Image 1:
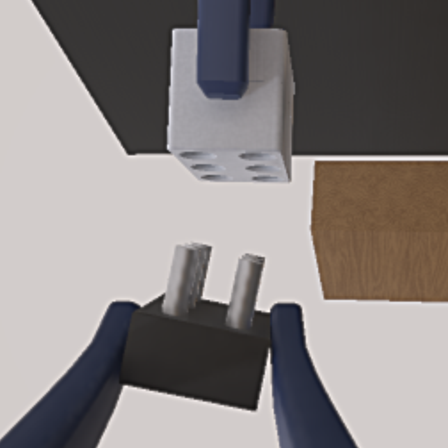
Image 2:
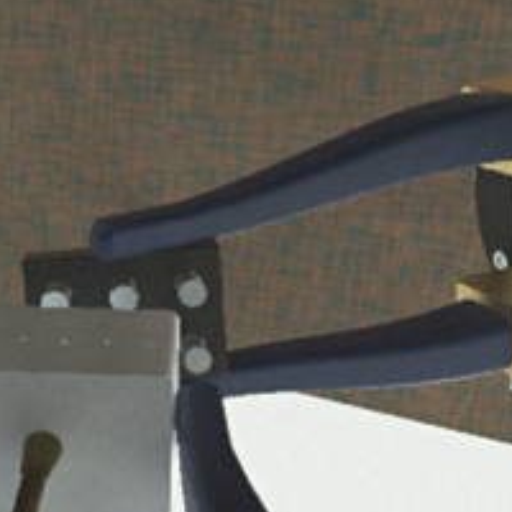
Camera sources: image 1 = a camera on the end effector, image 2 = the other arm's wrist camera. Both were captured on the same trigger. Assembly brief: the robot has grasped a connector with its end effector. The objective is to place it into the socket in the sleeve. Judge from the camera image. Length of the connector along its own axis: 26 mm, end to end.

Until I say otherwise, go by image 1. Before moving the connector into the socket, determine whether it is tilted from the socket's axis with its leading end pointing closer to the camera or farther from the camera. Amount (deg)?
Closer, 7°
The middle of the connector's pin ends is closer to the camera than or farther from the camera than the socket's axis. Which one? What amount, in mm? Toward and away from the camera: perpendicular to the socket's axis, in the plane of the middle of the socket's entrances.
Closer, 7.5 mm
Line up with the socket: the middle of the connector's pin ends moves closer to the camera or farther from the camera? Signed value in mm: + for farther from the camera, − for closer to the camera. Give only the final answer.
+7.5
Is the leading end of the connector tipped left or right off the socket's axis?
Right
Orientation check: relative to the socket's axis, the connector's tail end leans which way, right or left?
Left
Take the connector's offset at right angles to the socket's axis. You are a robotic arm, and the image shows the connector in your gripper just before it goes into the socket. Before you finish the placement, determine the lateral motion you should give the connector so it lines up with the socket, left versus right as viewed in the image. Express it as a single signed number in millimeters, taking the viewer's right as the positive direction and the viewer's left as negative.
+1.7 mm
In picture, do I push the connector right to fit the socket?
Yes
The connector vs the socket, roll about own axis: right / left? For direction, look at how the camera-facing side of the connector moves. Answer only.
Right
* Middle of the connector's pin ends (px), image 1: (224, 251)
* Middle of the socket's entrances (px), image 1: (235, 168)
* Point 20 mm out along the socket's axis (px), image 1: (232, 260)
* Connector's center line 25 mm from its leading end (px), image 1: (199, 372)
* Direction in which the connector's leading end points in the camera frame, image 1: [0.21, -0.98, -0.02]
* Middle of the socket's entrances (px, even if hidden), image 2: (68, 373)
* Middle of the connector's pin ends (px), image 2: (127, 333)
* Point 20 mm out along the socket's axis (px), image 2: (84, 326)
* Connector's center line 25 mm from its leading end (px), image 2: (125, 307)
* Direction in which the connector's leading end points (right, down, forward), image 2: [0.04, 0.18, -0.98]
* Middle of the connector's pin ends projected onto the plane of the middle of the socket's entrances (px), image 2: (116, 378)
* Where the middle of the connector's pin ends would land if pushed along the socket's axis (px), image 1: (227, 160)
